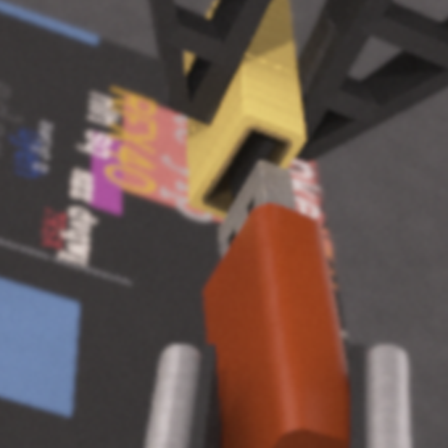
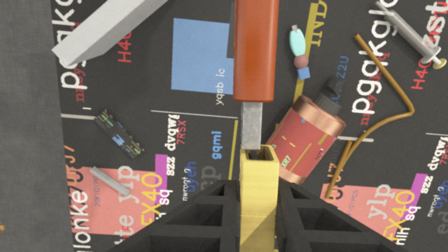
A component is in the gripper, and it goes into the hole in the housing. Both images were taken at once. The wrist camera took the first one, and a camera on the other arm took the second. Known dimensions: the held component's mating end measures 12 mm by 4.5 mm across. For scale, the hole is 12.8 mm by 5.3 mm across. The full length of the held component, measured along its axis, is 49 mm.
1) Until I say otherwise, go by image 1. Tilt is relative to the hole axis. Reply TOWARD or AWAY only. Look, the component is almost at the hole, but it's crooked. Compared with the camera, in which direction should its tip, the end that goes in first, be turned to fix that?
TOWARD

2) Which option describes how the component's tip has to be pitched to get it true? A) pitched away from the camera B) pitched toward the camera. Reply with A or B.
B

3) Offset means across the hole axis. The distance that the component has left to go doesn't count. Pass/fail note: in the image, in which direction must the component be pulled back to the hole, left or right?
Left

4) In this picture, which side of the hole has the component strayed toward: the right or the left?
It has strayed toward the right.

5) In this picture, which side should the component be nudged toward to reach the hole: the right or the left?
It should be nudged toward the left.

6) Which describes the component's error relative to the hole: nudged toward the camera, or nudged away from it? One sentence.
It's nudged away from the camera.

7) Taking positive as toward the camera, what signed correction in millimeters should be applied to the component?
+3.1 mm

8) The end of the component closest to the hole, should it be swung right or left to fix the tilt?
It should be swung right.

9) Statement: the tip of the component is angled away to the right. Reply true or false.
false

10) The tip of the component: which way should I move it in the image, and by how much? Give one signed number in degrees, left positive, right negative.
-2°
